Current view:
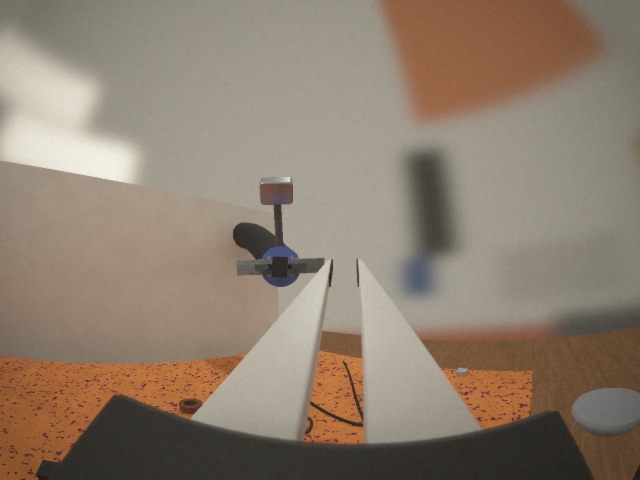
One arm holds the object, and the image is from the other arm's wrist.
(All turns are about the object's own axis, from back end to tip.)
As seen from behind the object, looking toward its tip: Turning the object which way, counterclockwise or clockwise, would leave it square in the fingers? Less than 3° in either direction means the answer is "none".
Clockwise
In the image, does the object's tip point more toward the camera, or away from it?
Toward
